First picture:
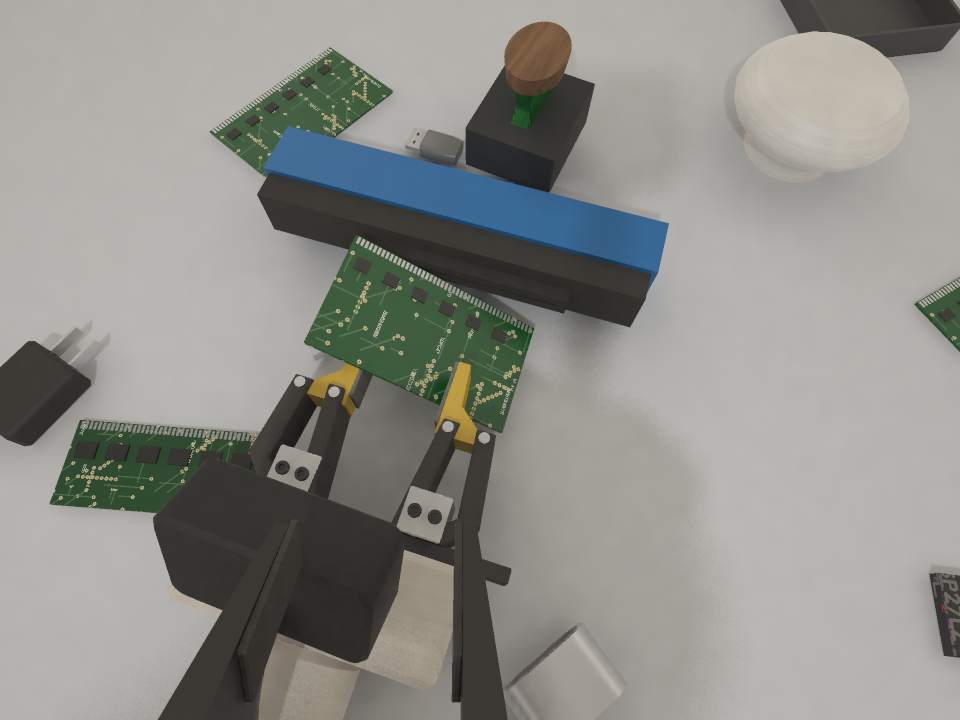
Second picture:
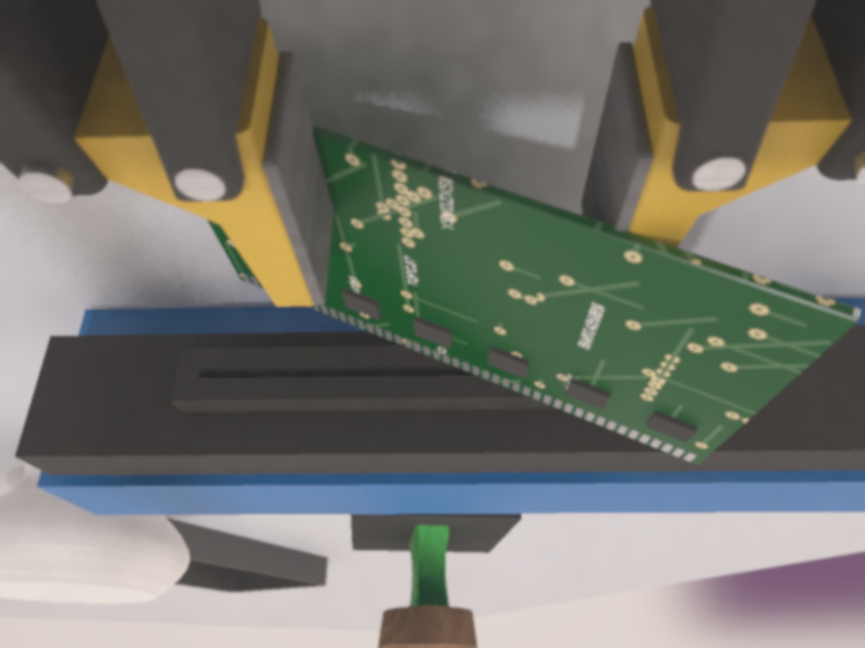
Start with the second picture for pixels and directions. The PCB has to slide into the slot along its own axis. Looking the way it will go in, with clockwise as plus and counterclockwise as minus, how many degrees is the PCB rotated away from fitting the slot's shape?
+24.5°
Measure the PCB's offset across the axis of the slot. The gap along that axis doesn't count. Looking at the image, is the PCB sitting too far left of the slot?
No
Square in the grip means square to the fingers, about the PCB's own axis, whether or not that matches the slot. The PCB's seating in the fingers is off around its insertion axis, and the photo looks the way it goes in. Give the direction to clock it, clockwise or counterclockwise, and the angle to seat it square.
counterclockwise, 24.5°
